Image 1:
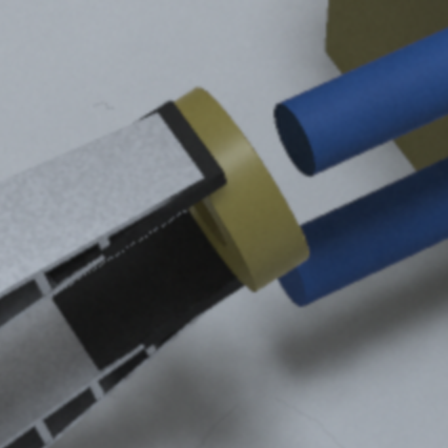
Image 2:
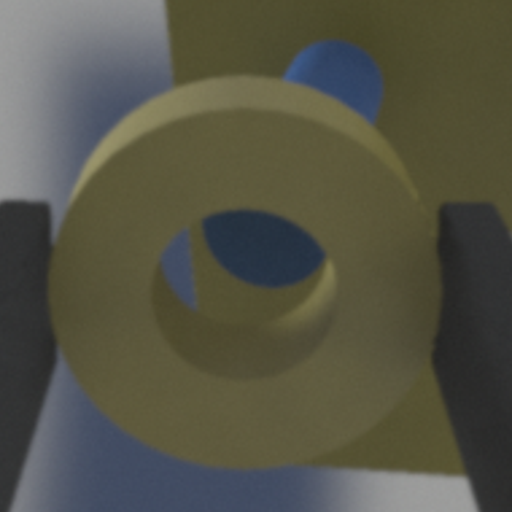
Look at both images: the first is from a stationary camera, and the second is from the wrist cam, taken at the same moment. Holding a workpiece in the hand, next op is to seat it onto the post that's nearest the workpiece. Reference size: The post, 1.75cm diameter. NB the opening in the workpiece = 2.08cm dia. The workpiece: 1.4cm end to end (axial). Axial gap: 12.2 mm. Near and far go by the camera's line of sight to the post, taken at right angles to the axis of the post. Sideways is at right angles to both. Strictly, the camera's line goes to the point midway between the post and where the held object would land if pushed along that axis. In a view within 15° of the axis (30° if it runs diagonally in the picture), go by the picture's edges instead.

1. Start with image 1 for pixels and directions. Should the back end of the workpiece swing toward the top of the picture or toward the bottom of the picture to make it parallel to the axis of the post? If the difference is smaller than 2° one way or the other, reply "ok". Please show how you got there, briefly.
Leading end at (252, 172)
10 mm back along its center line: (213, 196)
If it were straight, that would be at (212, 190)
The difference has a component of 6.6 px toward the bottom of the picture
At about 4.7 px/mm, that's 6.6 / 4.7 = 1.4 mm
Its back end leans asin(1.4 / 10) = 8° that way, so its leading end points toward the top of the picture
Answer: up

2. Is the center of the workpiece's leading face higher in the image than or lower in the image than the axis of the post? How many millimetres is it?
lower, 2.6 mm

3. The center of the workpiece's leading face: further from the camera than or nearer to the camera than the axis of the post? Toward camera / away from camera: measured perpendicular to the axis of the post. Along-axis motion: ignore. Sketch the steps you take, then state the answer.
Image 1: leading end at (252, 172), post at (294, 140)
Image 2: leading end at (244, 247), post at (265, 228)
Let g be the gap along the axis, d the offset away from image 1's camera, and s the offset downward in image 1
s ≈ 2.6 mm
In image 1 it looks 11.0 mm out along the axis: 0.94 g + 0.33 d = 11.0
In image 2 it looks -1.3 mm across the axis (right is positive): 1.0 d + 0.06 s = -1.3
Solving: g = 12.2 mm, d = -1.5 mm
Answer: nearer

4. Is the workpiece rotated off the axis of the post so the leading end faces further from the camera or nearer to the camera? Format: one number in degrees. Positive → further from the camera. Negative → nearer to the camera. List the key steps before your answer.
If it were straight, the workpiece would be seen about 72° from end-on
It's seen about 82° from end-on
Its back end leans 82 - 72 = 10° further from the camera, so its leading end points nearer to the camera
Answer: -10
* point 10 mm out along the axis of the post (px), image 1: (254, 158)
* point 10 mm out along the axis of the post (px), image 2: (249, 261)
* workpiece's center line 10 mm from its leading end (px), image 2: (244, 282)
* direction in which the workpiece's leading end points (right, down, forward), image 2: [0.02, -0.26, 0.97]
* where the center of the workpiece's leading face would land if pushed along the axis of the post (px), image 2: (264, 208)
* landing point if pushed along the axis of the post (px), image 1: (301, 149)
